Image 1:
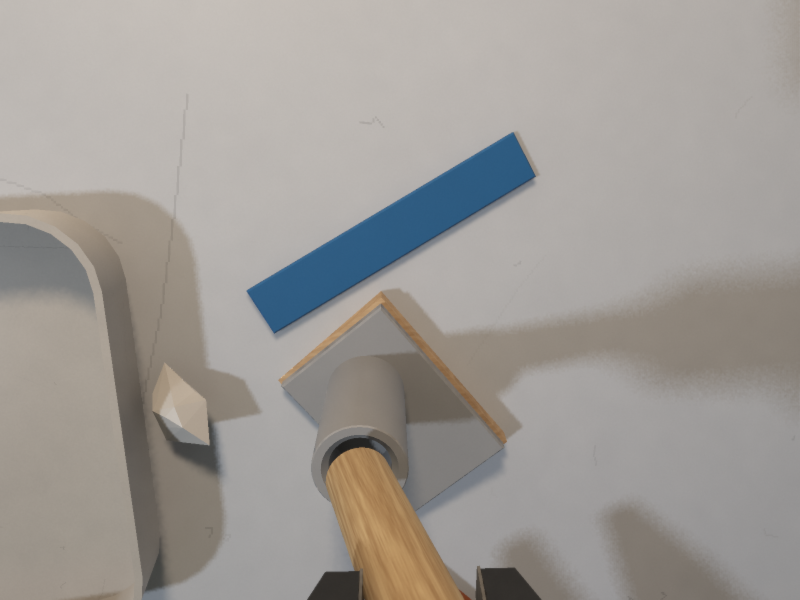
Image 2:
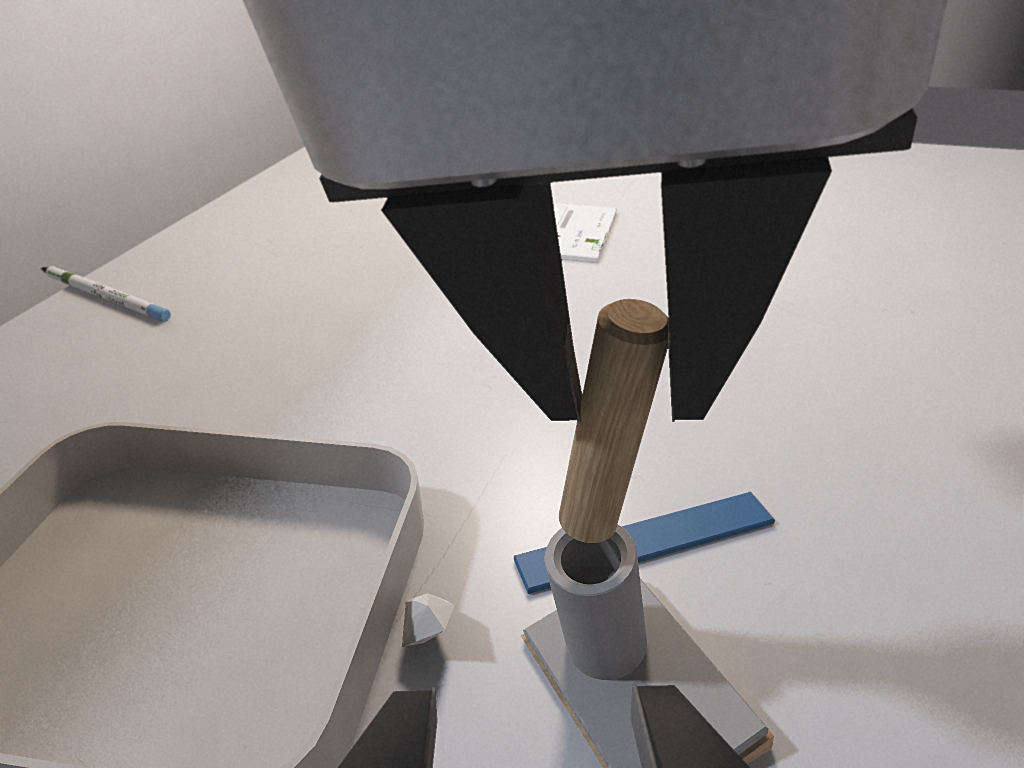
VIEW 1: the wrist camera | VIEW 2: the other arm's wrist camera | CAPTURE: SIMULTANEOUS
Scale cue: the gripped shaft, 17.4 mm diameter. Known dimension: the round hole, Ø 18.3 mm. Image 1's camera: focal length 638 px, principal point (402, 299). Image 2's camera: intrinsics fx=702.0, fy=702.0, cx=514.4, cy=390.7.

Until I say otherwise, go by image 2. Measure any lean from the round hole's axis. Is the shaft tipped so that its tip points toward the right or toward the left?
Its tip points toward the left.
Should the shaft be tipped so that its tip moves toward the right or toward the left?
Its tip should move toward the right.
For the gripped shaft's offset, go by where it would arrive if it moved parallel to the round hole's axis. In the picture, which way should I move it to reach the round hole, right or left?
left
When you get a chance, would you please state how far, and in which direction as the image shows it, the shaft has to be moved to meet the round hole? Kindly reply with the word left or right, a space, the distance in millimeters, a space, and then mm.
left 0.7 mm
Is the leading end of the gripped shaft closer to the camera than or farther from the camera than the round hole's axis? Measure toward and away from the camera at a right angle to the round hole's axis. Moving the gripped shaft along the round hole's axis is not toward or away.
farther
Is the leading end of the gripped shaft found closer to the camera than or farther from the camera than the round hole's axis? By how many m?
farther, 0.0043 m
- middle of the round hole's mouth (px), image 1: (359, 469)
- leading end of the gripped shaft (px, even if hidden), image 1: (356, 474)
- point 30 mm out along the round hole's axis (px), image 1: (354, 538)
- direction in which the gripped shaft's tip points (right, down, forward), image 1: [-0.28, -0.22, 0.93]
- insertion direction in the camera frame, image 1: [-0.02, -0.29, 0.96]
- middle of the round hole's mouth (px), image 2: (590, 554)
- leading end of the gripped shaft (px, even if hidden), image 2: (586, 523)
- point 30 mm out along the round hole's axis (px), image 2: (578, 489)
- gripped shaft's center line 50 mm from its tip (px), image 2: (617, 396)
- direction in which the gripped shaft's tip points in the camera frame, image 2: [-0.09, 0.76, 0.65]
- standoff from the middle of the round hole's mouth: 0.0094 m
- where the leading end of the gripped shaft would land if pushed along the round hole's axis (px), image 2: (590, 542)
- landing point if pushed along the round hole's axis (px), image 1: (358, 456)
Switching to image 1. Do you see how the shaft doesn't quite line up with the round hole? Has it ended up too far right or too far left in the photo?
It's ended up too far left.
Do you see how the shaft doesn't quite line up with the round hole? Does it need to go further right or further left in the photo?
It needs to go further right.
